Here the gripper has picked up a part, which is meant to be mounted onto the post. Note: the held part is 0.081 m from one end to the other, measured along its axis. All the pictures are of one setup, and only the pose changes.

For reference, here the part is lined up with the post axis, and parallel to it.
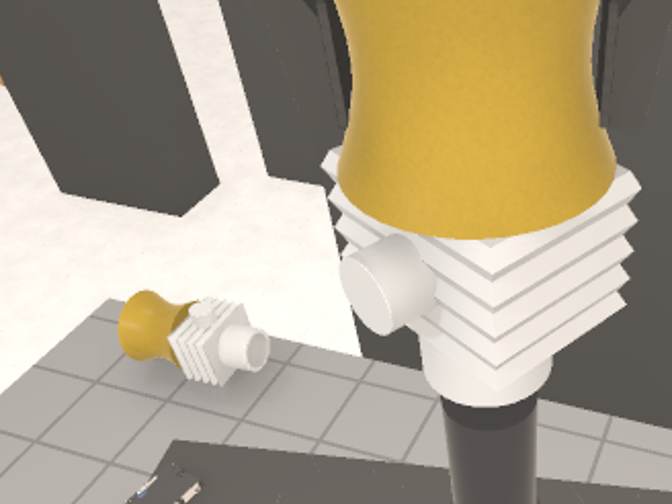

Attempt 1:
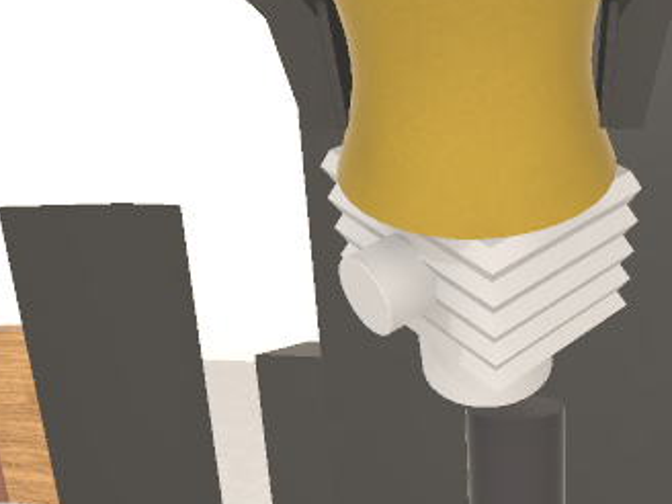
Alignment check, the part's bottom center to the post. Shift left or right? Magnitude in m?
Right, 0.0057 m

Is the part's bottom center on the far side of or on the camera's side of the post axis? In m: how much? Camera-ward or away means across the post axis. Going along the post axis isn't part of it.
Far side, 0.0002 m

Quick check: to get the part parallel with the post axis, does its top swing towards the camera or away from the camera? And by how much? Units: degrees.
Away, 32°

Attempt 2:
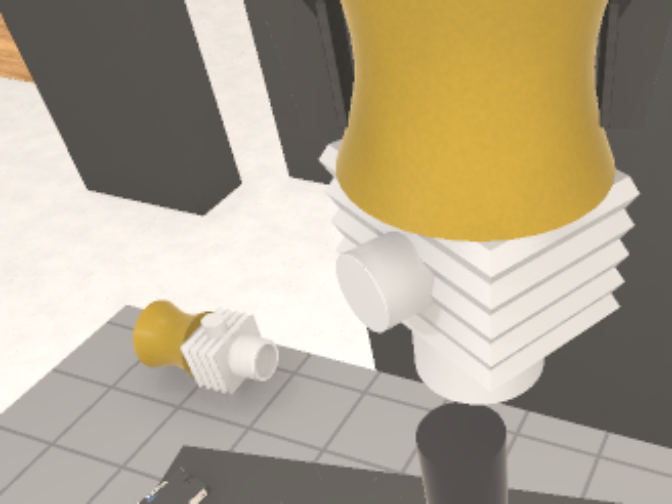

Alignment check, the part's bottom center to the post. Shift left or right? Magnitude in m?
Left, 0.0055 m

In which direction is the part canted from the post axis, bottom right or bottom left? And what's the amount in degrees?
Left, 2°

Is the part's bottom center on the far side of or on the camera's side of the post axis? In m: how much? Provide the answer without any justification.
Camera's side, 0.0010 m

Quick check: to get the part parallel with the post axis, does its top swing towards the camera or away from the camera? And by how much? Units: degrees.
Away, 1°

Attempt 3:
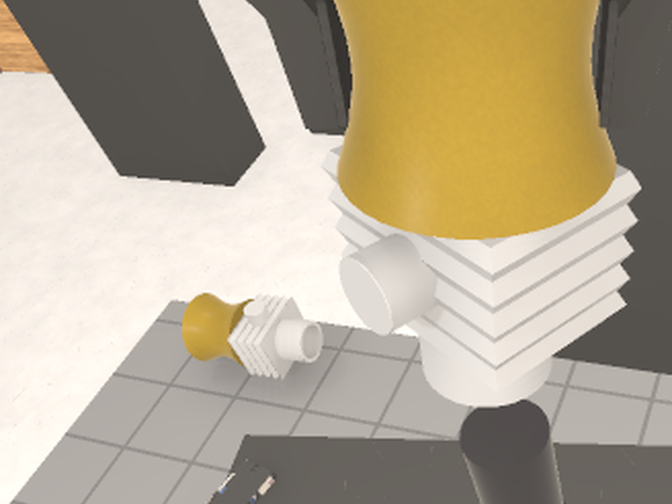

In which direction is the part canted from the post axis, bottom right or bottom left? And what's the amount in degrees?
Left, 9°

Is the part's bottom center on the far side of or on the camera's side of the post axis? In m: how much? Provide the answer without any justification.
Far side, 0.0020 m

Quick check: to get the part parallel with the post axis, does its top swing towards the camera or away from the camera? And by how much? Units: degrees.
Towards, 4°

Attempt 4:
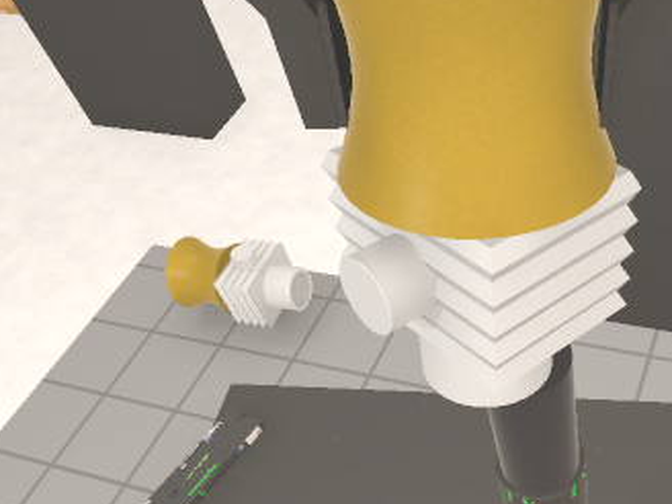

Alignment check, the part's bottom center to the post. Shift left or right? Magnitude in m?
Right, 0.0080 m

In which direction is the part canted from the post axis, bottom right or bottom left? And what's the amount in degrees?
Left, 7°

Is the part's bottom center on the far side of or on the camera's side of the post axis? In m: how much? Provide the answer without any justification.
Camera's side, 0.0058 m

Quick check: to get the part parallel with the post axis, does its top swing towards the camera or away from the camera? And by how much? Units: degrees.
Towards, 7°

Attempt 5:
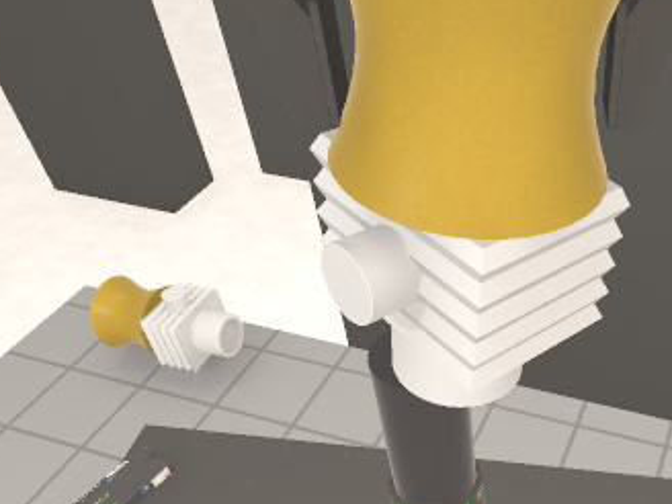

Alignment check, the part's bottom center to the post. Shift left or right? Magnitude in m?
Left, 0.0085 m

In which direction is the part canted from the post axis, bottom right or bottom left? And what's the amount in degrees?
Left, 7°

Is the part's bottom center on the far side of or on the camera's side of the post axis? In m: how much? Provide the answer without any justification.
Camera's side, 0.0073 m

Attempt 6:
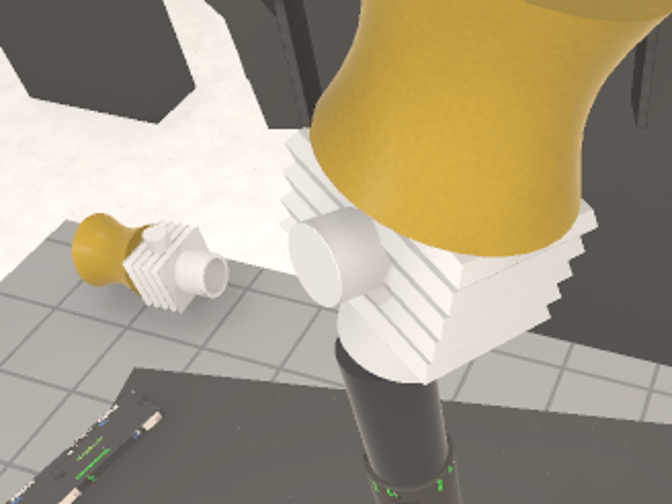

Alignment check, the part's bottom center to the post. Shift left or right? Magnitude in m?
Left, 0.0045 m

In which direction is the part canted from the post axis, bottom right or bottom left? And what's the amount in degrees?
Left, 18°

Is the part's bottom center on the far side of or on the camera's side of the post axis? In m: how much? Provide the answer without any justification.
Camera's side, 0.0046 m

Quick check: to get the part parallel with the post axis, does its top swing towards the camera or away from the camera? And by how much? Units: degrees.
Away, 5°

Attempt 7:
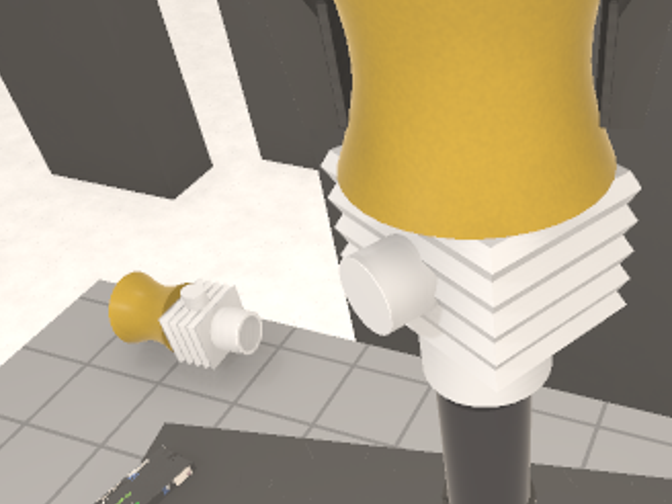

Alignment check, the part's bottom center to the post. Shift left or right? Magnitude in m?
Left, 0.0010 m

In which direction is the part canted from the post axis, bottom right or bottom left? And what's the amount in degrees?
Right, 1°

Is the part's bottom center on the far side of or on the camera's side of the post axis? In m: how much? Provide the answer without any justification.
Camera's side, 0.0020 m

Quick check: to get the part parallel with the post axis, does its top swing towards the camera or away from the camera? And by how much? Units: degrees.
Towards, 1°
